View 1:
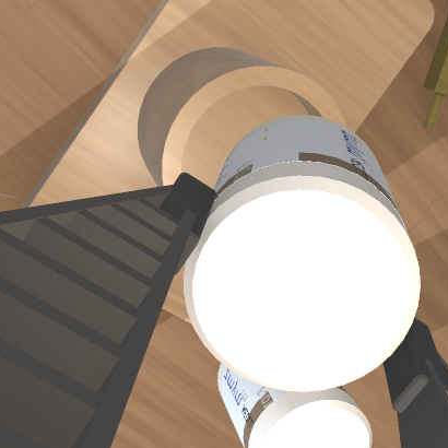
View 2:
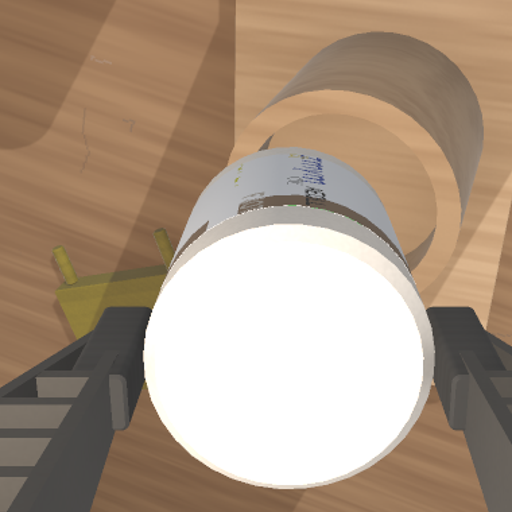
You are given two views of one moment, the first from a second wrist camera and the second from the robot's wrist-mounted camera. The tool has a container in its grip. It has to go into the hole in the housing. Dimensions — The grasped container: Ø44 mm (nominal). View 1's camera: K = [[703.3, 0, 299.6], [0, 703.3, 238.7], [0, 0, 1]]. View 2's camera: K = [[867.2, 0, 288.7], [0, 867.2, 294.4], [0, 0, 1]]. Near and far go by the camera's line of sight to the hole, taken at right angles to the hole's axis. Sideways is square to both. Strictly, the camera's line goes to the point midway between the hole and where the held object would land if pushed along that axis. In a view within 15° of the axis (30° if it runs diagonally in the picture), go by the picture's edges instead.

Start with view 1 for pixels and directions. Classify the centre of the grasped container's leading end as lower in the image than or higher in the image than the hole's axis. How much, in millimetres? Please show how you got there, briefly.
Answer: Leading end at (301, 196), hole at (261, 166)
Gap along the axis ≈ 20.8 mm
Pushed straight in, it lands at (277, 175)
Its miss has a component of 10.6 px down in the image
Scale that way ≈ 3.35 px/mm
Offset = 10.6 / 3.35 = 3.2 mm
Final answer: Lower, 3.2 mm
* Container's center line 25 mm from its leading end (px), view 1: (301, 228)
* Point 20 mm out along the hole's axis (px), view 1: (283, 185)
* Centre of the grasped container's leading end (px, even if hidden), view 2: (289, 247)
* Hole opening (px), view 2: (338, 208)
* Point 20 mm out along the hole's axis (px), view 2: (316, 248)
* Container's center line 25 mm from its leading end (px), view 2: (289, 287)
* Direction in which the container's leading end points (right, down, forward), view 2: [0.00, -0.35, 0.94]
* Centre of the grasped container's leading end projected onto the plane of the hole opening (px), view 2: (314, 206)
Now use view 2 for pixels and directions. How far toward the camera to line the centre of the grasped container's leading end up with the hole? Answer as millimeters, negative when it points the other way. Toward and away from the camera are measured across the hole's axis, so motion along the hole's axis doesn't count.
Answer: 2.8
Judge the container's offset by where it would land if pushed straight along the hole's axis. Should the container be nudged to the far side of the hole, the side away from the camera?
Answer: No
